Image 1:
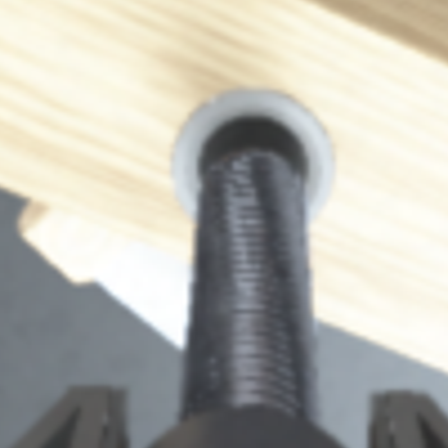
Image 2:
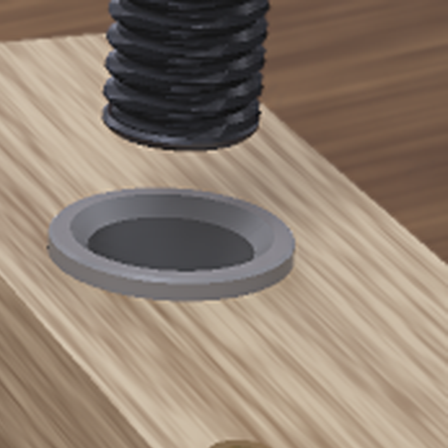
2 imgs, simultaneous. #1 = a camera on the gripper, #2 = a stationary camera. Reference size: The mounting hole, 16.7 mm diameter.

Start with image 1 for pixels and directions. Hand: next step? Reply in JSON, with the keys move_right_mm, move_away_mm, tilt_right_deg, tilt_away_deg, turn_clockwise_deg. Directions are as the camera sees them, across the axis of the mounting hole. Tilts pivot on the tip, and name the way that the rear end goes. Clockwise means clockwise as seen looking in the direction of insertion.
{"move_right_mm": 0.0, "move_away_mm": 0.0, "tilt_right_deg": 0, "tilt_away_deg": 0, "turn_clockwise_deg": 0}
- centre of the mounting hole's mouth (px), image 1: (253, 171)
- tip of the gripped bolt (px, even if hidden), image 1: (252, 200)
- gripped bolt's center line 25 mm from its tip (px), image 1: (251, 272)
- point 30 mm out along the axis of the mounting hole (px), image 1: (251, 253)
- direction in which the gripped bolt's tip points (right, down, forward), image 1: [0.00, -0.48, 0.88]
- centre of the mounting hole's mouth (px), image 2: (171, 231)
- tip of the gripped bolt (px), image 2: (179, 125)
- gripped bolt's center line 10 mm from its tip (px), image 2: (187, 27)
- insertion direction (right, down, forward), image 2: [0.00, 0.88, 0.47]
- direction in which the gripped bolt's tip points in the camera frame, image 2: [0.00, 0.88, 0.47]
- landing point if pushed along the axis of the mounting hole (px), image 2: (171, 231)
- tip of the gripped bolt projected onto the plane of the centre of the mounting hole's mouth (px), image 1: (253, 172)
